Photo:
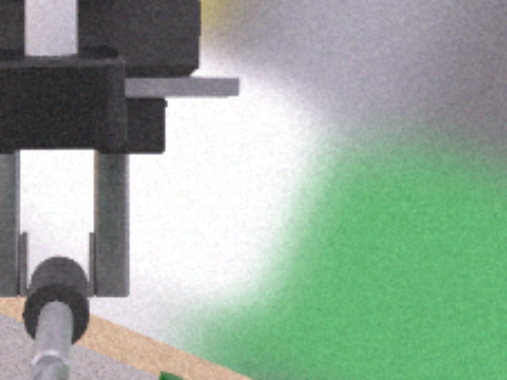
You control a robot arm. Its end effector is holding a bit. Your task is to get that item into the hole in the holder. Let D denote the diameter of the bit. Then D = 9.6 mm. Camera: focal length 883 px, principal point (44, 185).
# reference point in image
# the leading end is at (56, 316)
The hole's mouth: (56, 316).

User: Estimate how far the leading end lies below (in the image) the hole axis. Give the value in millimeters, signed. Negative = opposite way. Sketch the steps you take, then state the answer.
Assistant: Leading end at (56, 316), hole at (56, 316)
Gap along the axis ≈ 8.0 mm
Pushed straight in, it lands at (56, 309)
Its miss has a component of 6.9 px toward the top of the picture
Scale that way ≈ 3.29 px/mm
Offset = 6.9 / 3.29 = 2.1 mm
Answer: -2.1

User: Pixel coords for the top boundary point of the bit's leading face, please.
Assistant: (56, 303)

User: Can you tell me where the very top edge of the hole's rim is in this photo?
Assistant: (56, 299)

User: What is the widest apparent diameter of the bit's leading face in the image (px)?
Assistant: 27

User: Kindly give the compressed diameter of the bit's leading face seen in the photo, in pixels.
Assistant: 26

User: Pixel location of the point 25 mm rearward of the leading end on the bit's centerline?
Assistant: (53, 341)

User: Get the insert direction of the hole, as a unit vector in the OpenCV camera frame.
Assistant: [0.04, -0.11, 0.99]

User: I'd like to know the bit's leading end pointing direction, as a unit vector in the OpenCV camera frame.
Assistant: [0.04, -0.11, 0.99]

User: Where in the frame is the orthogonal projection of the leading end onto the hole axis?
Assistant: (55, 323)

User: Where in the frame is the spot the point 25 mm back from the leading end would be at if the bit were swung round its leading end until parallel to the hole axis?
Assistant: (53, 341)
